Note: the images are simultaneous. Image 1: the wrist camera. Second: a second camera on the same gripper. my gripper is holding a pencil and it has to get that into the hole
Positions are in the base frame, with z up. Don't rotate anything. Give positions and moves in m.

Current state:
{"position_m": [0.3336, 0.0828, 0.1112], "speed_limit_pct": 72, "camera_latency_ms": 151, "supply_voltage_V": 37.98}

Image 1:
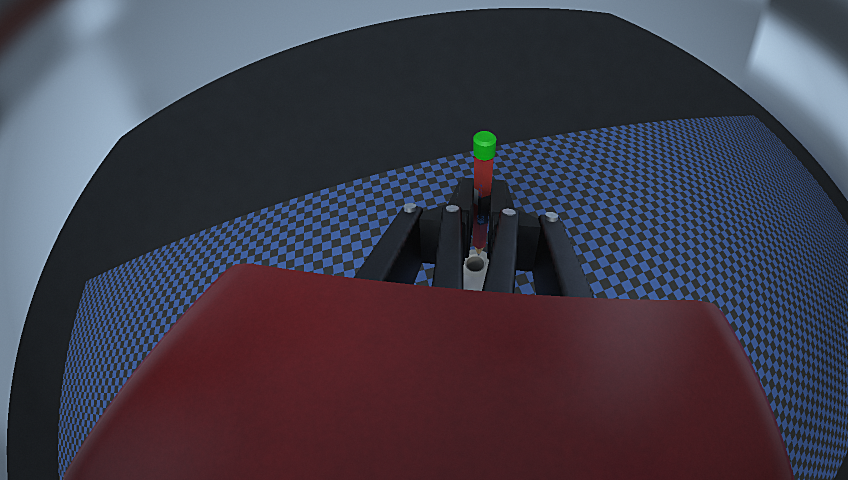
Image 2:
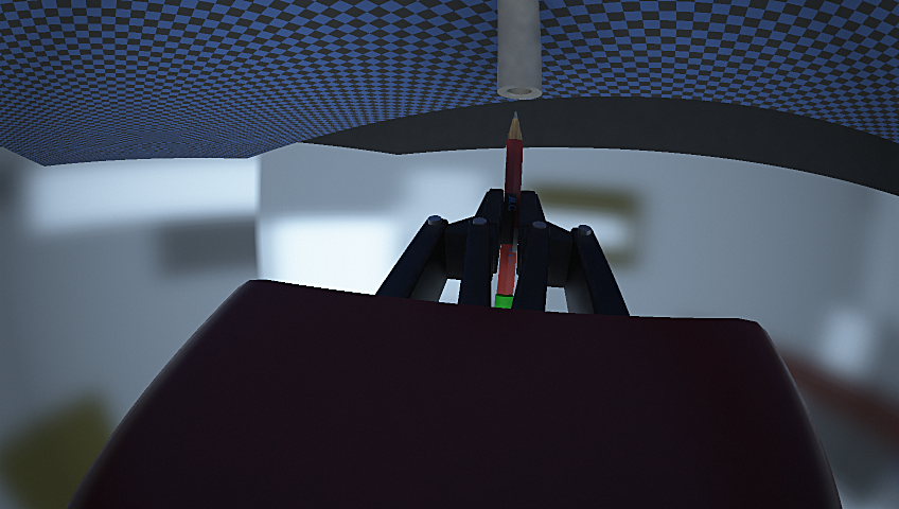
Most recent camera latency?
151 ms
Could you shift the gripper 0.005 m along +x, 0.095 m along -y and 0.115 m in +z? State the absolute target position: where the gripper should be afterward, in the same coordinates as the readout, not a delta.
[0.3386, -0.0122, 0.2262]
